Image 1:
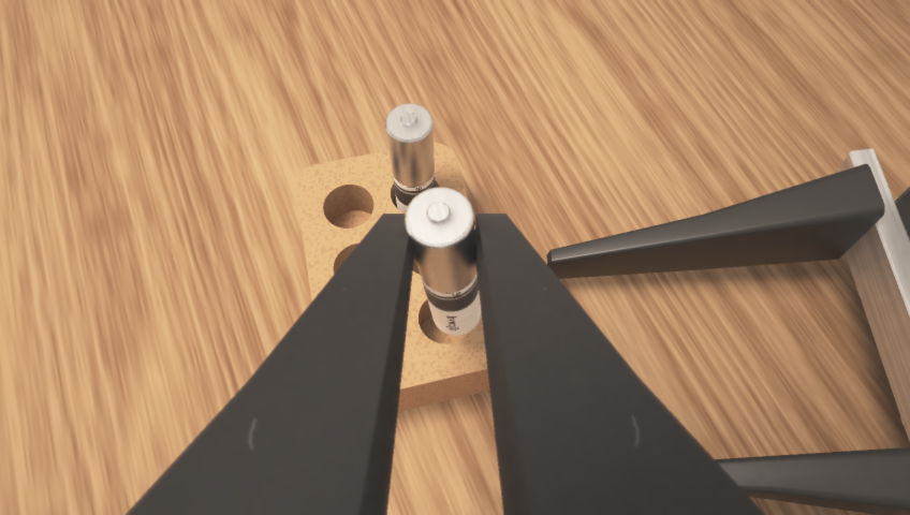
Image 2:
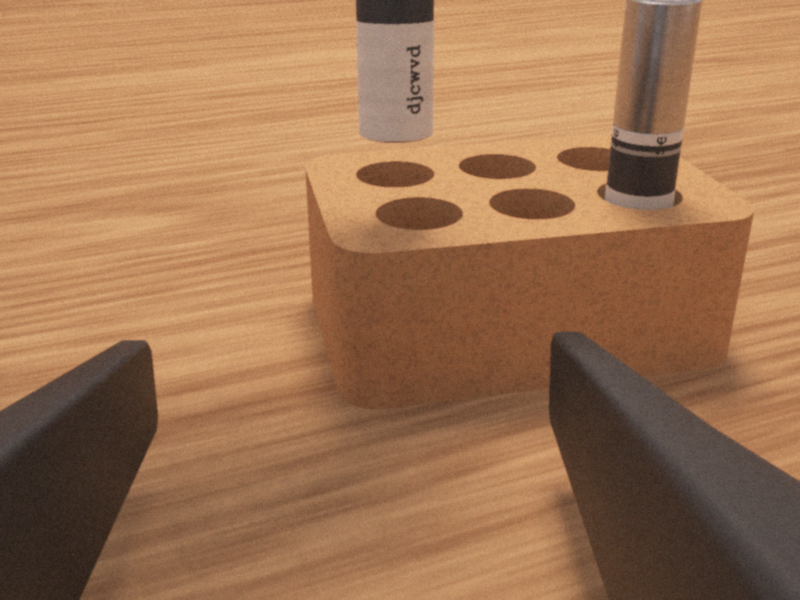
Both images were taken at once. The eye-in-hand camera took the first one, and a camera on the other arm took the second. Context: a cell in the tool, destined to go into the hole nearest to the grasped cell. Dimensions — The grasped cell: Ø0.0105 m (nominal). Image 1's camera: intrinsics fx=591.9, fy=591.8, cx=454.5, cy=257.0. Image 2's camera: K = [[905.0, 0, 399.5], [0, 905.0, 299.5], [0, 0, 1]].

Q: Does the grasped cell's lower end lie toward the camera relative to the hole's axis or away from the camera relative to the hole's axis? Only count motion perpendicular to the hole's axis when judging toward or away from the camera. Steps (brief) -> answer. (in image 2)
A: Image 2: leading end at [396, 135], hole at [419, 212]
Image 1: leading end at [456, 312], hole at [445, 317]
Let g be the gap along the axis, d the offset away from image 2's camera, and s the offset to the right in image 2
s ≈ -3.4 mm
In image 2 it looks 10.9 mm out along the axis: 0.93 g + 0.37 d = 10.9
In image 1 it looks 2.4 mm across the axis (right is positive): -1.0 d - 0.01 s = 2.4
Solving: g = 12.7 mm, d = -2.4 mm
=> toward
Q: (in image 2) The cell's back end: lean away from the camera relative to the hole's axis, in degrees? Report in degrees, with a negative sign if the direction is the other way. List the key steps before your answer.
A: Leading end at [396, 135]
10 mm back along its center line: [395, 62]
If it were straight, that would be at [395, 63]
The difference has a component of 1.3 px away from the camera
At about 1.68 px/mm, that's 1.3 / 1.68 = 0.8 mm
Its back end leans asin(0.8 / 10) = 5° that way, so its leading end points toward the camera
=> 5
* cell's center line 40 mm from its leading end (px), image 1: [441, 228]
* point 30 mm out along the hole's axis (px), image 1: [445, 266]
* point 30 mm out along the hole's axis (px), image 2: [420, 5]
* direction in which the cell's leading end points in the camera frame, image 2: [0.01, 0.92, 0.39]
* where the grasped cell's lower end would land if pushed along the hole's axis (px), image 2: [396, 218]
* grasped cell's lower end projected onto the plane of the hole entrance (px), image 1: [455, 330]
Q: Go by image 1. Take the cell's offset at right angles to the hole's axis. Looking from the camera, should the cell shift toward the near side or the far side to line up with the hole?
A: Far side
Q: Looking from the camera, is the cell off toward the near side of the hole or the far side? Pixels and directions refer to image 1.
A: Near side
